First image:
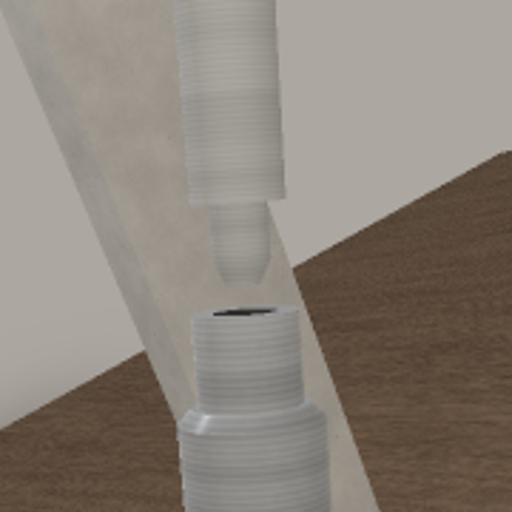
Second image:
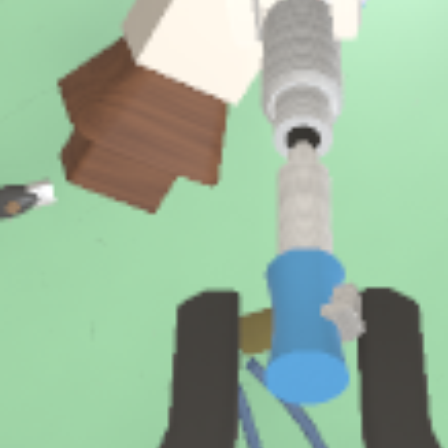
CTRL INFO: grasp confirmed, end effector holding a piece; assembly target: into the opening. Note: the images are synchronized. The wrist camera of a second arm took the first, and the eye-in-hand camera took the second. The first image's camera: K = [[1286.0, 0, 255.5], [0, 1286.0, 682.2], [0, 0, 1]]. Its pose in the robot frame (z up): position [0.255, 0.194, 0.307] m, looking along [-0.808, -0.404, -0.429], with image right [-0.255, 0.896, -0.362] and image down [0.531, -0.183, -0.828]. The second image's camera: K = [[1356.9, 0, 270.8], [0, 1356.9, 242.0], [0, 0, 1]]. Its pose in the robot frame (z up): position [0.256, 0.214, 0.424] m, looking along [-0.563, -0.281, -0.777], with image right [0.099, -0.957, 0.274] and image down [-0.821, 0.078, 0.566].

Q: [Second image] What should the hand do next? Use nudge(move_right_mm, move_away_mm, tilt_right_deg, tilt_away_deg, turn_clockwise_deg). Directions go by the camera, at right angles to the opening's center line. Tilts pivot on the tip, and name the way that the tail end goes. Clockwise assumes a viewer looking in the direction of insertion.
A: nudge(0.0, 0.0, 0, 0, 0)
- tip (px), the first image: [243, 284]
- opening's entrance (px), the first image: [245, 312]
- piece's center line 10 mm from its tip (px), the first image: [232, 117]
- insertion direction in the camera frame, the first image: [0.07, 0.93, 0.37]
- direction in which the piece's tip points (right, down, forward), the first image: [0.07, 0.93, 0.37]
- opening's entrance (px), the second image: [302, 139]
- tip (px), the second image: [303, 149]
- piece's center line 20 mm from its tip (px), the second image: [305, 269]
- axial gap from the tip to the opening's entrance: 2 mm
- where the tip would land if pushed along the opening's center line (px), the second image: [302, 139]
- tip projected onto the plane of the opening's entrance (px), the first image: [245, 312]
